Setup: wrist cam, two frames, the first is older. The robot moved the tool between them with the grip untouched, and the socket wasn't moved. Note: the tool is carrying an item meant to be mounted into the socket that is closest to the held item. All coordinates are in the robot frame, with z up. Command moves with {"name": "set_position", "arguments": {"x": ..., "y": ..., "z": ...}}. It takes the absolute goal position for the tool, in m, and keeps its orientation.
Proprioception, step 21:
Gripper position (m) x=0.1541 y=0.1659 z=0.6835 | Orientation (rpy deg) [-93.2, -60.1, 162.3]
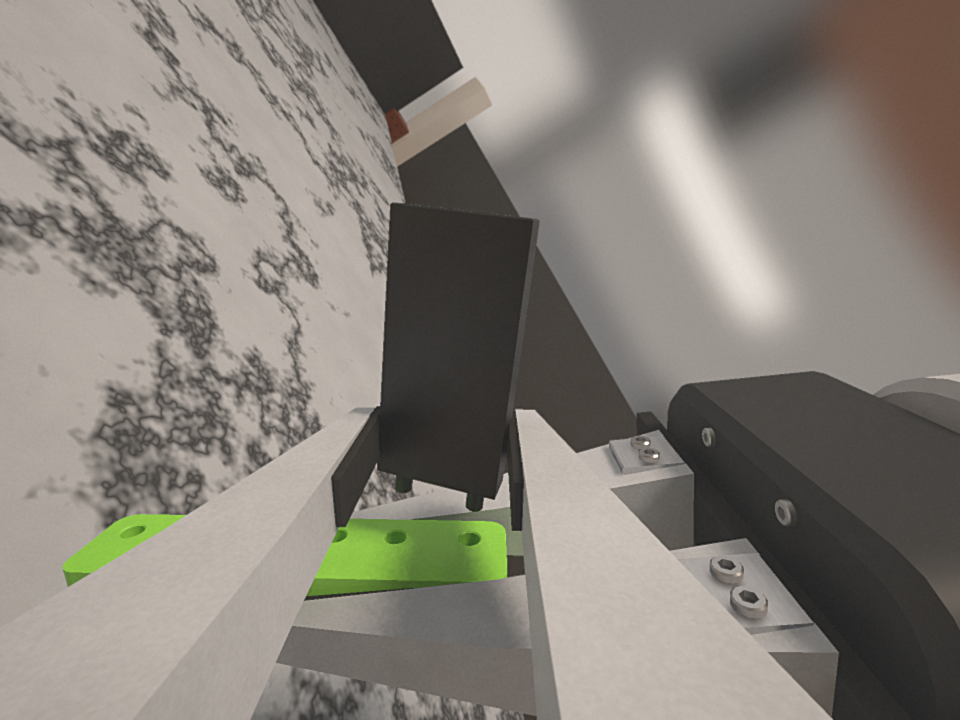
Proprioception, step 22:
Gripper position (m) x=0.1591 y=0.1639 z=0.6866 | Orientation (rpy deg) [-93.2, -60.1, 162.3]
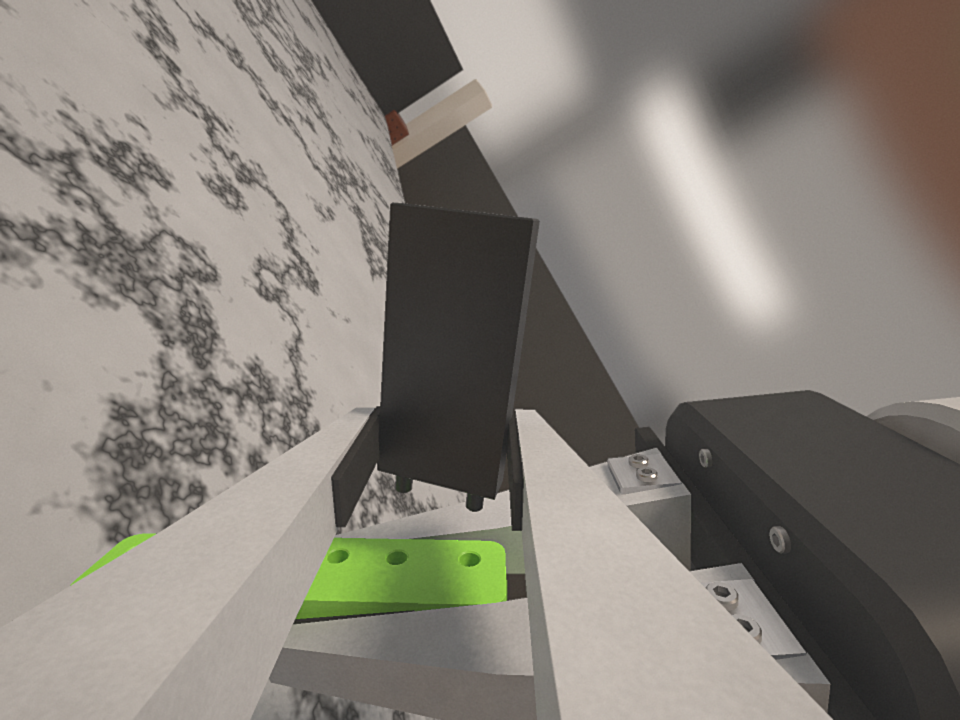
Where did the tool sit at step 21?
x=0.1541 y=0.1659 z=0.6835
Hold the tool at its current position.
{"name": "set_position", "arguments": {"x": 0.1591, "y": 0.1639, "z": 0.6866}}
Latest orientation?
[-93.2, -60.1, 162.3]
